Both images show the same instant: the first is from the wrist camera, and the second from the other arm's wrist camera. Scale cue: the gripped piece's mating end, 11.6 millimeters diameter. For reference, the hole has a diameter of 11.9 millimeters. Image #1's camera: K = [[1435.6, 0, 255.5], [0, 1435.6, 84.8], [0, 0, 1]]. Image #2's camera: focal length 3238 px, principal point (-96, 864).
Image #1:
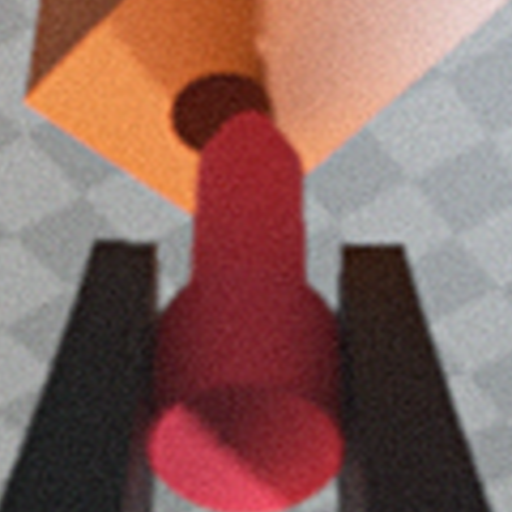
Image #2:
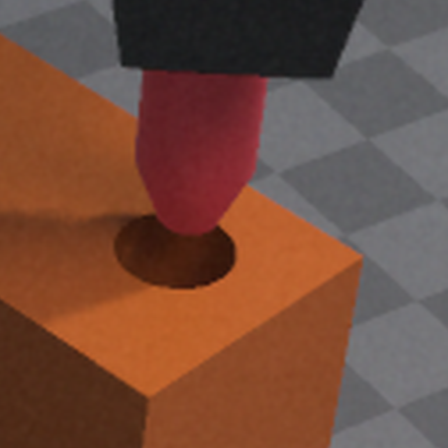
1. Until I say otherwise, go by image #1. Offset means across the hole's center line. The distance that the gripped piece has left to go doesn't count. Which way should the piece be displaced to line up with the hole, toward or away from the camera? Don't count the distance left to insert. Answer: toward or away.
toward
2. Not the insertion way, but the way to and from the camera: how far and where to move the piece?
1.2 mm closer to the camera
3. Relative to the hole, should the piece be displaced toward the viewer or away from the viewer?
Toward the viewer
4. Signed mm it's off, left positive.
-3.0 mm
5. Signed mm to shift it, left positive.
3.0 mm
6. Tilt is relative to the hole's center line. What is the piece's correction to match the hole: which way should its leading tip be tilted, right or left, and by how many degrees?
Left, 3 degrees
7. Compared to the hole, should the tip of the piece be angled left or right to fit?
Left.
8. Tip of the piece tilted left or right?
Right
